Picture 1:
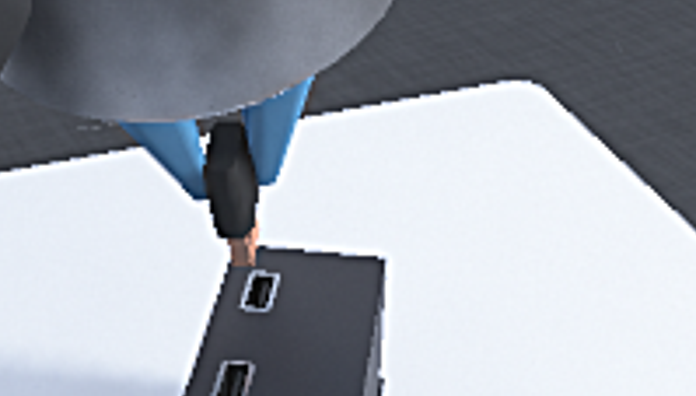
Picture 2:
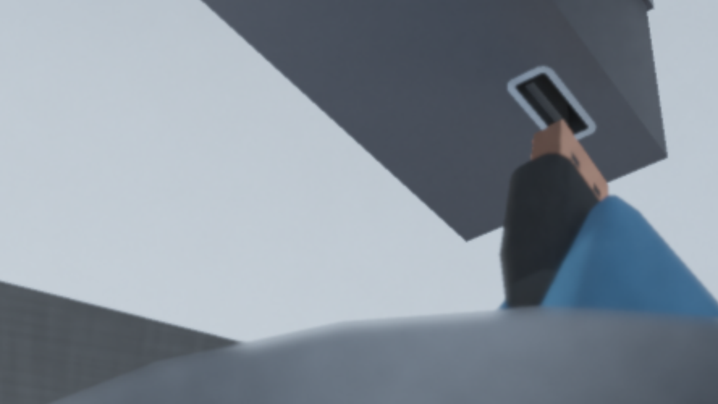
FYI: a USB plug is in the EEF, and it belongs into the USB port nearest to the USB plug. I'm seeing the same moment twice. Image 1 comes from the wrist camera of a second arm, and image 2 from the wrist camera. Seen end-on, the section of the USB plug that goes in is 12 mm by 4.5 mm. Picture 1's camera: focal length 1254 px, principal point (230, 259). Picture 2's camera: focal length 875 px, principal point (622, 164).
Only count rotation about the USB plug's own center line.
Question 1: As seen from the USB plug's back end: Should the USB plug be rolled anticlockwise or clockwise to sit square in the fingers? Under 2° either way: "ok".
Anticlockwise
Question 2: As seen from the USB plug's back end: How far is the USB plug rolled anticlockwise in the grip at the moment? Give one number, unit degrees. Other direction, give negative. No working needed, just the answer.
-19.1
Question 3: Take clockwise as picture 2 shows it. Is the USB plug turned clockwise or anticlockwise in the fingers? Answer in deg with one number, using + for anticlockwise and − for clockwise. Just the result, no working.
-19.1
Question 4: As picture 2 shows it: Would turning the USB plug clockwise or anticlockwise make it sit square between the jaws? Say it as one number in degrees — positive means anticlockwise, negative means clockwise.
19.1
